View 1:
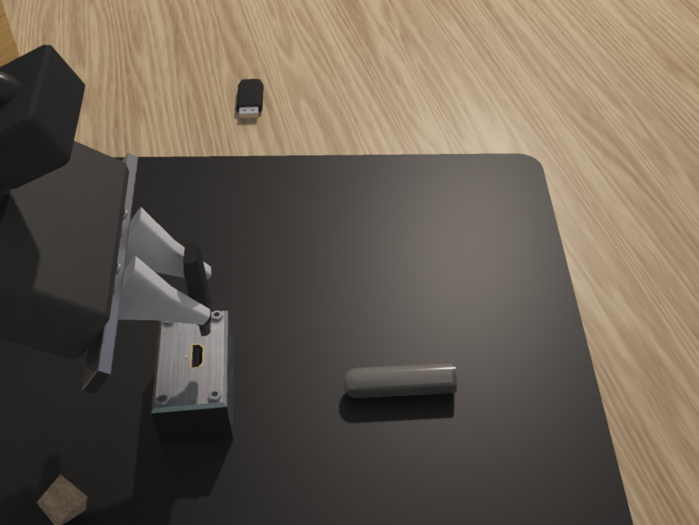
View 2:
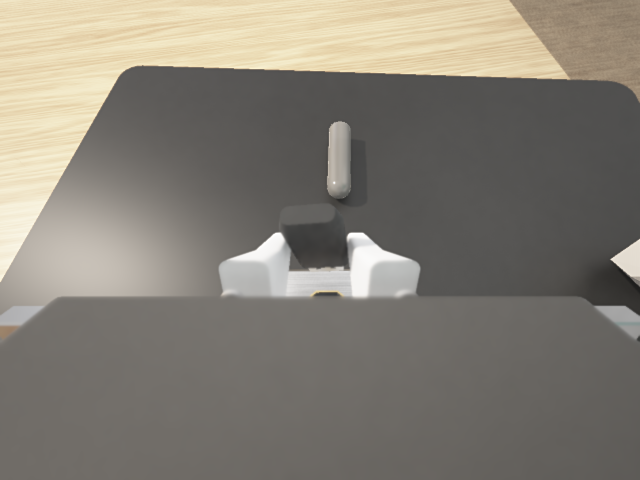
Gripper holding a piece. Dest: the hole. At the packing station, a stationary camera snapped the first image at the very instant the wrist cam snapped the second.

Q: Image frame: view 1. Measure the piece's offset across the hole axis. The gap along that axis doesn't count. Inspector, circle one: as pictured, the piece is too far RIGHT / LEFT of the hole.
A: Right
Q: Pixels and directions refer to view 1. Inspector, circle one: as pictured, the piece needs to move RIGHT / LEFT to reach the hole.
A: Left
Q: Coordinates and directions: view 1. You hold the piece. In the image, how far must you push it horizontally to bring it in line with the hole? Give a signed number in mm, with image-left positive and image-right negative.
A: +7.5 mm
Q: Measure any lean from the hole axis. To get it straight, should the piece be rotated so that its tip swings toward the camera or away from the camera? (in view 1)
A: Away from the camera
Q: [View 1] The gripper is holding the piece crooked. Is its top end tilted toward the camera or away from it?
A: away
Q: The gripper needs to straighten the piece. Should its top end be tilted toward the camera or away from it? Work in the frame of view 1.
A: toward
